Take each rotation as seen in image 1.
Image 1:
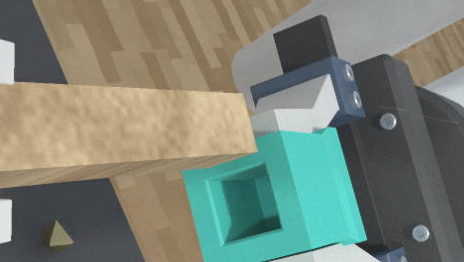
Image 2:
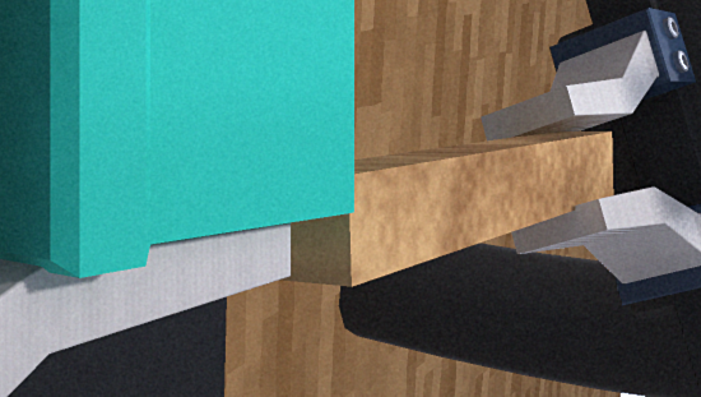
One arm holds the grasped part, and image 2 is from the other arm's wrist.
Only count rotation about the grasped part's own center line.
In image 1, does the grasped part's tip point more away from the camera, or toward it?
Away

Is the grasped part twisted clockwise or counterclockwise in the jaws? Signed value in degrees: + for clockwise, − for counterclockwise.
-16.7
